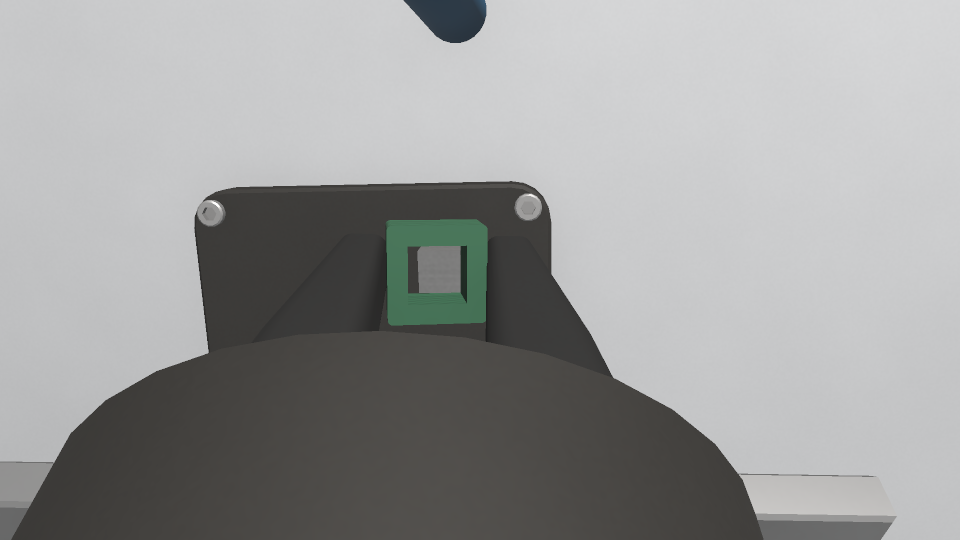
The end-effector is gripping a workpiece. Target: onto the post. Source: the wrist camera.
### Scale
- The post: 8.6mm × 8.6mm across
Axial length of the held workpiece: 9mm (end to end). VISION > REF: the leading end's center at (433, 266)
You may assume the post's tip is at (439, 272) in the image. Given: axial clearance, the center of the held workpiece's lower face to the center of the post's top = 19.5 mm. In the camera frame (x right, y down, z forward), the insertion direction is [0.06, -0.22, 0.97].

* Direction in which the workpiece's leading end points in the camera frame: [-0.15, -0.18, 0.97]
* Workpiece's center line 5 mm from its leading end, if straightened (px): (429, 272)
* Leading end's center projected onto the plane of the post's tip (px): (445, 245)

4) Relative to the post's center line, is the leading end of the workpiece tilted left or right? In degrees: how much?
Left, 12°

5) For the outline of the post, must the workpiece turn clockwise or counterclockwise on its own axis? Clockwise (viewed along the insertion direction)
Counterclockwise

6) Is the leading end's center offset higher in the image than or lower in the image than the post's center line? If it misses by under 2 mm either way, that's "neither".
Higher

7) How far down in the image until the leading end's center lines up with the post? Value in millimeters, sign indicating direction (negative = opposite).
5.5

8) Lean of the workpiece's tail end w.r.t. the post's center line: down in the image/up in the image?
Up

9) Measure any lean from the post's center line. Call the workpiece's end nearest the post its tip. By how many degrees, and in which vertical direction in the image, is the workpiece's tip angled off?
2° down

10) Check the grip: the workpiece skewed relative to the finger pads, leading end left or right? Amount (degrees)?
Left, 9°
